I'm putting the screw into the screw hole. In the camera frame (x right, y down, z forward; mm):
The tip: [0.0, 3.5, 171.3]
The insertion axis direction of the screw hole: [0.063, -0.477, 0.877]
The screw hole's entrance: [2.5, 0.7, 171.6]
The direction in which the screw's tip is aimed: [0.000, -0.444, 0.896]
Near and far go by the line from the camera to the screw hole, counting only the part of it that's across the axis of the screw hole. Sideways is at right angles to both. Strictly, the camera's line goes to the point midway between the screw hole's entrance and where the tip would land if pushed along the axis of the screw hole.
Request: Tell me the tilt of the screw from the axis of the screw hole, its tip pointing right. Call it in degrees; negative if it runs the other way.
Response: -3
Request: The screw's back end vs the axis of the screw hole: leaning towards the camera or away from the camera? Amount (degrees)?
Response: 3° towards
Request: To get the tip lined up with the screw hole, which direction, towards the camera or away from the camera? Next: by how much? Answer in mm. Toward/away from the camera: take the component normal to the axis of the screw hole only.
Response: 2.6 mm towards
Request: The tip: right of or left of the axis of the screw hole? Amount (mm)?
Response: 2.2 mm left
